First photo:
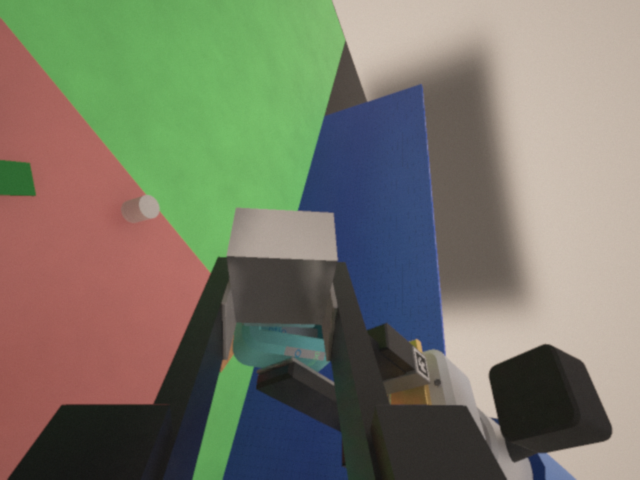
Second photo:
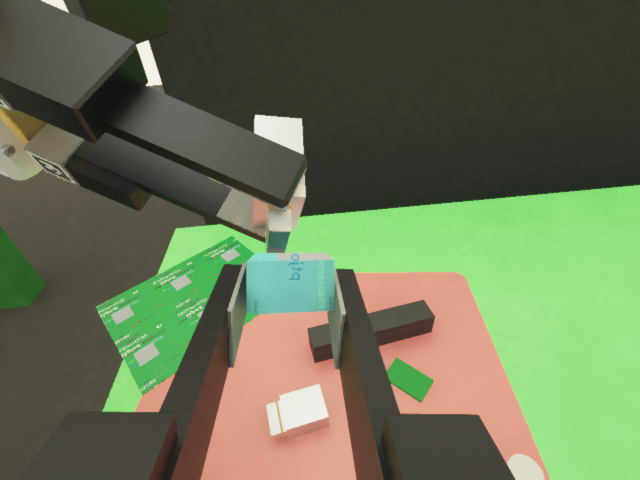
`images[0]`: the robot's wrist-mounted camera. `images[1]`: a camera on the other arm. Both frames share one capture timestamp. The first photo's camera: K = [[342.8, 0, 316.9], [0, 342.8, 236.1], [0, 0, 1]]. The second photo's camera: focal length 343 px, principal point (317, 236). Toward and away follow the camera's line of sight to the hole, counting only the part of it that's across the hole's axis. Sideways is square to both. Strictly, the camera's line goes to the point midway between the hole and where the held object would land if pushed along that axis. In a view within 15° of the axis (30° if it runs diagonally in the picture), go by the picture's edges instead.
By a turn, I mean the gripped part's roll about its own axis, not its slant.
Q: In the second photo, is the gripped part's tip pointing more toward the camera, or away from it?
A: Toward
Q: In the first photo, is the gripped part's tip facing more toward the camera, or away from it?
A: Away
